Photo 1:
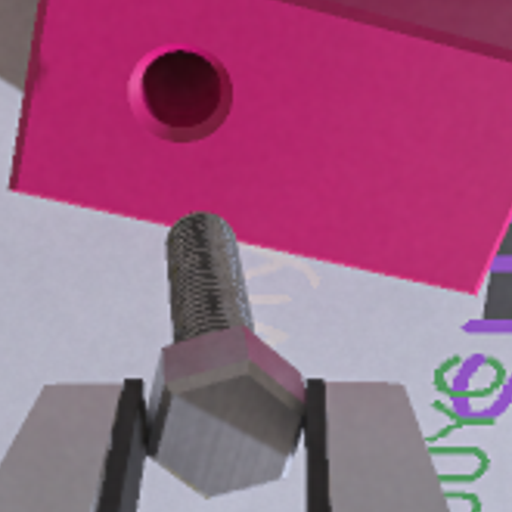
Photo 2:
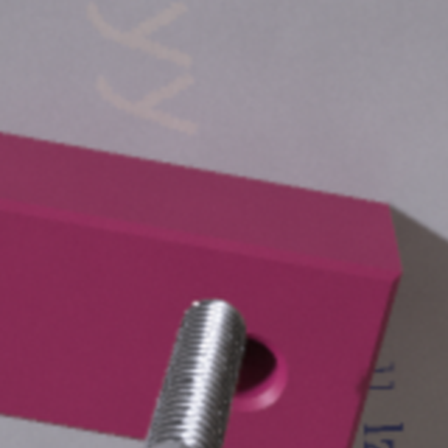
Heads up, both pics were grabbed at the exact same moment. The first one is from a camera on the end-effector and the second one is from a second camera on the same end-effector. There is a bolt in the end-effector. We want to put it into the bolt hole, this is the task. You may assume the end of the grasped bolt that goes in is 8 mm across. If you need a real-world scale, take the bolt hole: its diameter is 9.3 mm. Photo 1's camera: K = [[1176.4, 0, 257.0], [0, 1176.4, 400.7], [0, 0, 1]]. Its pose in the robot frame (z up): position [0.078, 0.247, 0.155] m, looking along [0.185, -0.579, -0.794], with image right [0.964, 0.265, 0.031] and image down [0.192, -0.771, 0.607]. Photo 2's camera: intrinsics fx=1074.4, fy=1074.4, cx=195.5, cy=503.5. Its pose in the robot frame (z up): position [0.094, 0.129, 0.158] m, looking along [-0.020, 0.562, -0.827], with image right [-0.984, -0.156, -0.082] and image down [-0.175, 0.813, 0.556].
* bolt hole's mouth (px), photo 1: [180, 94]
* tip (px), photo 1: [200, 242]
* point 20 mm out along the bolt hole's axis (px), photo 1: [176, 174]
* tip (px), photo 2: [213, 327]
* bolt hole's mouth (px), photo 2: [243, 373]
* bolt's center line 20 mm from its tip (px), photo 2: [189, 423]
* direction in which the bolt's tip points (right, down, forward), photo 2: [0.14, -0.63, 0.76]
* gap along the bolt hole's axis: 12 mm
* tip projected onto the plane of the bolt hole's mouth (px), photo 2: [220, 288]
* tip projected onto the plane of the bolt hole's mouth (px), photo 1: [201, 192]
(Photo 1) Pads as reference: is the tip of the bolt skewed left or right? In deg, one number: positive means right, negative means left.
-7
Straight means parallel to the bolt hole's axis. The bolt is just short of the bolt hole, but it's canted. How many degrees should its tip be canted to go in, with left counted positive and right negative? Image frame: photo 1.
-4°
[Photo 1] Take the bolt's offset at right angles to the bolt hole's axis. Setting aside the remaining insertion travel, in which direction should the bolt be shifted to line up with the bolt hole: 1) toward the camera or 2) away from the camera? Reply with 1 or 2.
1
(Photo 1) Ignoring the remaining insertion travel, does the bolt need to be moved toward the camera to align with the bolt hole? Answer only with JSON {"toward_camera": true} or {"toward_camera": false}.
{"toward_camera": true}
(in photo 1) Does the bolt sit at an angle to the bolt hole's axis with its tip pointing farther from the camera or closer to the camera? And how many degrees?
farther, 6 degrees
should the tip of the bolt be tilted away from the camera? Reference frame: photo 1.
no
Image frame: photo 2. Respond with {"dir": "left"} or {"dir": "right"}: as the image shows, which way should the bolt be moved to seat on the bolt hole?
{"dir": "right"}
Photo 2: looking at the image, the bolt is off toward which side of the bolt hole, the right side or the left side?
the left side
